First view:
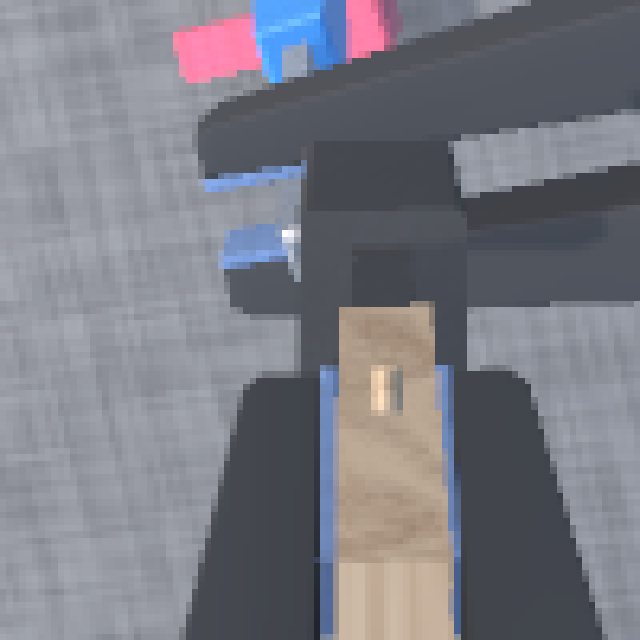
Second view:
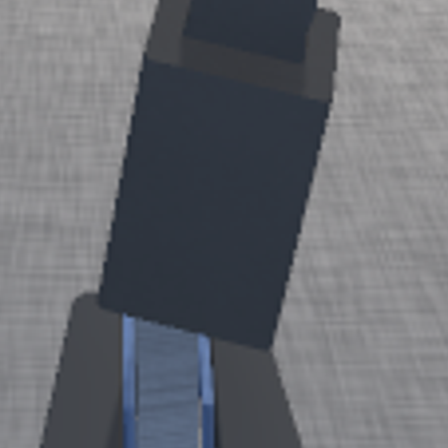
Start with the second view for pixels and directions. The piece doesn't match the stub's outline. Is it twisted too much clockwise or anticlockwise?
clockwise
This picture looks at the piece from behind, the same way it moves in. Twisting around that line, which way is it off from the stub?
Clockwise.
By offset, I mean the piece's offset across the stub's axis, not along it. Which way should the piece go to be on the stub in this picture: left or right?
left
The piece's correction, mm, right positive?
-2 mm
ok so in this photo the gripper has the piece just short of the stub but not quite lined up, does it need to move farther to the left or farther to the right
farther to the left
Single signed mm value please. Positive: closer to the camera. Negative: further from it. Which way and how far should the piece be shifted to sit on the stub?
-6
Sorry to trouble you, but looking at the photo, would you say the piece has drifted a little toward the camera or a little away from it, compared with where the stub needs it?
toward
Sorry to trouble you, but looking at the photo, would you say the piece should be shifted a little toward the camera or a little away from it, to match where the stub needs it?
away
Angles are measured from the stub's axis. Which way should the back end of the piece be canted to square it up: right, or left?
It should be canted left.
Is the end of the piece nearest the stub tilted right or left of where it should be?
left
